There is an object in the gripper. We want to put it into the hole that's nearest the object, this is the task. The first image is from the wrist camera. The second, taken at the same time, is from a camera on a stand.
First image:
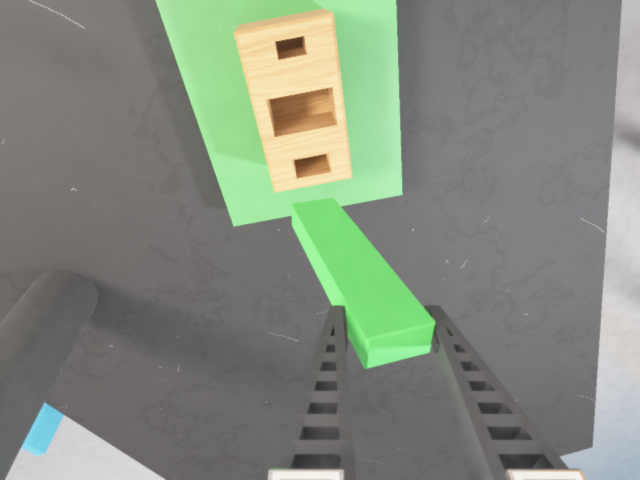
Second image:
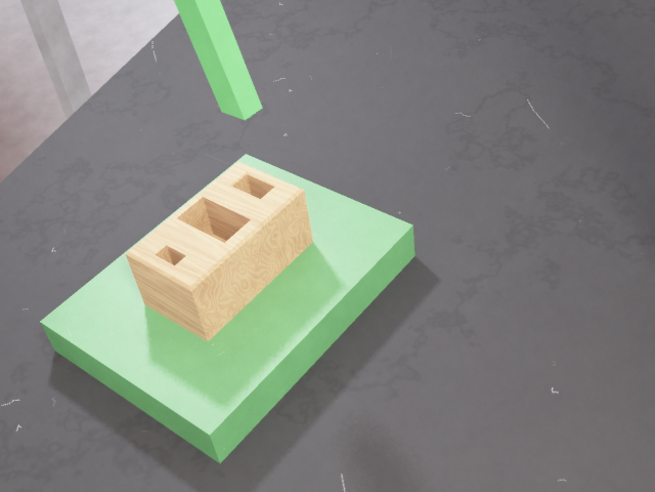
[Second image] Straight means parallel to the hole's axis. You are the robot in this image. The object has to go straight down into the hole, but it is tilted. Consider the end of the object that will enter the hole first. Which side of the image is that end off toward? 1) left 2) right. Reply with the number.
2
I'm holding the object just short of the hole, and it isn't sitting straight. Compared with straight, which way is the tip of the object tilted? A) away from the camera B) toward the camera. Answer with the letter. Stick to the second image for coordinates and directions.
B
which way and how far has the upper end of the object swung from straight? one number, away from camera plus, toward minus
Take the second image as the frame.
+7.3°
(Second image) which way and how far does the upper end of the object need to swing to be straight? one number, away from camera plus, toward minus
-7.3°
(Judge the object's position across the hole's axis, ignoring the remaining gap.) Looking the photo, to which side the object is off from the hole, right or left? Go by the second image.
Right
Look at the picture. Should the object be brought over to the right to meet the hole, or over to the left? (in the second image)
left
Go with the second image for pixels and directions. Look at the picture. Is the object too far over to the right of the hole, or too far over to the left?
right
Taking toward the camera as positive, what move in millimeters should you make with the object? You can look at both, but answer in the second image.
-4 mm
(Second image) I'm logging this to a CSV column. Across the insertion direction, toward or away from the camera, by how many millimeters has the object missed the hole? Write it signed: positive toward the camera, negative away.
4
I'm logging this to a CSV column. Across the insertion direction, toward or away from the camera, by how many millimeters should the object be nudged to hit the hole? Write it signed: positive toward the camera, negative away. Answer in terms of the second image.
-4
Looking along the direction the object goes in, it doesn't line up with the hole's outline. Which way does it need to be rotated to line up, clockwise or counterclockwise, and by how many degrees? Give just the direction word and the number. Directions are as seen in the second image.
counterclockwise 8.9
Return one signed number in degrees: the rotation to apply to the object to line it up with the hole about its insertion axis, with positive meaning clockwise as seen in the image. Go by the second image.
-8.9
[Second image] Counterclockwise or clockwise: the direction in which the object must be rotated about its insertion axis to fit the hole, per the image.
counterclockwise
